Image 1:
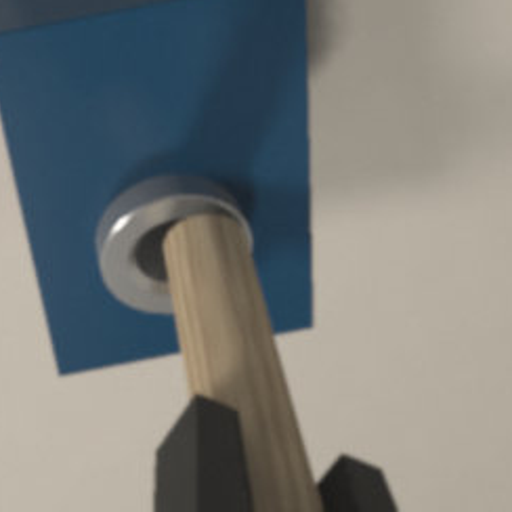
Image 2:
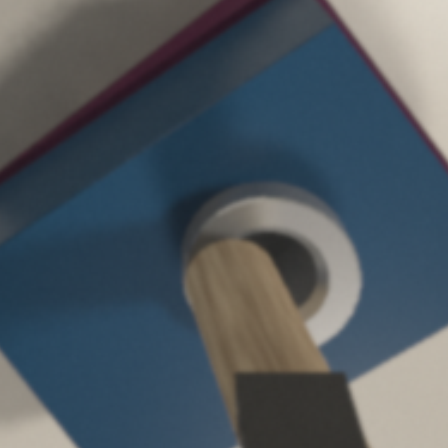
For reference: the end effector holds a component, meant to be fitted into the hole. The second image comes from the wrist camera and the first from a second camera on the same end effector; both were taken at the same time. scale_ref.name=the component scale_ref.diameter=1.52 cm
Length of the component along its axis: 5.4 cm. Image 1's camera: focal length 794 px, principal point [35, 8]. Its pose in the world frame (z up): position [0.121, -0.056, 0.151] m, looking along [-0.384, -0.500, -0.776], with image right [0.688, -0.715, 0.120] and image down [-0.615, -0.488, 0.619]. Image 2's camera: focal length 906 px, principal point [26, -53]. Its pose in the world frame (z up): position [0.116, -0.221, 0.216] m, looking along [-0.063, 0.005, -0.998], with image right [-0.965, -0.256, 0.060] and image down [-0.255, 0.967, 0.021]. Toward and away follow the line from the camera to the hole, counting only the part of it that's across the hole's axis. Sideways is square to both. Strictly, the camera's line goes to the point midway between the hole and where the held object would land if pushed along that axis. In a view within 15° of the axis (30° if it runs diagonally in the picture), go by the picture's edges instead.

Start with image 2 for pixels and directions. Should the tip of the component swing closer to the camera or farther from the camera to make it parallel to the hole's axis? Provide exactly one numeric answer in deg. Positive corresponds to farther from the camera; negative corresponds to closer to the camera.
3.5
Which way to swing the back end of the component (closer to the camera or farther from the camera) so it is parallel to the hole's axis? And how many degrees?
Closer, 3.5°
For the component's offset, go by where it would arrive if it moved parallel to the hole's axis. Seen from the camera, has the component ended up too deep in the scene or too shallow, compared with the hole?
Too shallow
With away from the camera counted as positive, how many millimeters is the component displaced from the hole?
-2.7 mm
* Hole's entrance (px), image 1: [177, 257]
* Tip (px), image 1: [203, 235]
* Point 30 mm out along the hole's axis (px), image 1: [223, 391]
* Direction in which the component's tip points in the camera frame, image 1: [0.01, -0.53, 0.85]
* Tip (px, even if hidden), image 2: [227, 274]
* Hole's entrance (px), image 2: [271, 279]
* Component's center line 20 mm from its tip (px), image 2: [259, 347]
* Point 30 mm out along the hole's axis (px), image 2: [301, 391]
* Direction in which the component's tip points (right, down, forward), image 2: [-0.02, -0.19, 0.98]
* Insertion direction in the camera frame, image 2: [0.12, -0.16, 0.98]
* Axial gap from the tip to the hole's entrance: 1.0 mm
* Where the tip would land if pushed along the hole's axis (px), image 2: [227, 271]
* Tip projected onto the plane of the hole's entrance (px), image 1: [201, 231]
